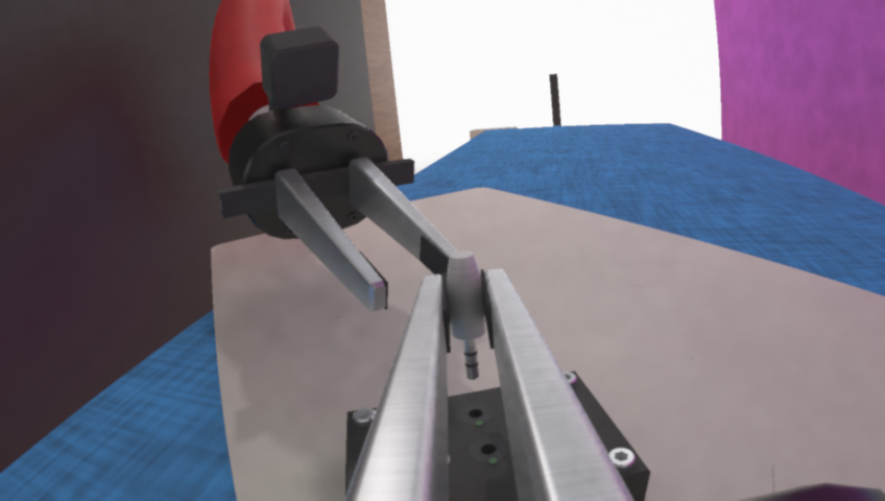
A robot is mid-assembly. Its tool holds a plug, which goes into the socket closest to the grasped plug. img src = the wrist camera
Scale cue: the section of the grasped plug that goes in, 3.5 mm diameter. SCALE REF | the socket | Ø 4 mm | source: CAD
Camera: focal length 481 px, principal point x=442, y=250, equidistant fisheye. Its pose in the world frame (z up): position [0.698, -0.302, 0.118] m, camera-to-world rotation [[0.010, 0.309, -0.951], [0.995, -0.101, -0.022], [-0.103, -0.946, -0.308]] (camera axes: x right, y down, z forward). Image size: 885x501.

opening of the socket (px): x=475, y=413
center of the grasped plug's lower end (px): x=472, y=377
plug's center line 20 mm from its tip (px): x=466, y=310
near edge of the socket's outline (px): x=475, y=418
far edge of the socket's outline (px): x=475, y=409
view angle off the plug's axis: 57°
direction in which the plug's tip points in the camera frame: [0.10, 0.95, 0.31]
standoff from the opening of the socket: 11 mm
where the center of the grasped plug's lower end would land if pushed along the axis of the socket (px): x=475, y=409
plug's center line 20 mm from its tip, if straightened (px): x=466, y=310
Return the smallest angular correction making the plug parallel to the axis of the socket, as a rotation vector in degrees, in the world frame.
[0, 0, 0]
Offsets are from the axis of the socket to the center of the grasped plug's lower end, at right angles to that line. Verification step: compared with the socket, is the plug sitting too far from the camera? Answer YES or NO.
YES
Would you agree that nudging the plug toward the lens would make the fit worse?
No
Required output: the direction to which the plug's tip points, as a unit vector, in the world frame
[0.00, 0.00, -1.00]
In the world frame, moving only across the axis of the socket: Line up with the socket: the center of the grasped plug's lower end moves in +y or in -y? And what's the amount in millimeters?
0 mm
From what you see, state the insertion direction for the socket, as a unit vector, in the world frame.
[0.00, 0.00, -1.00]
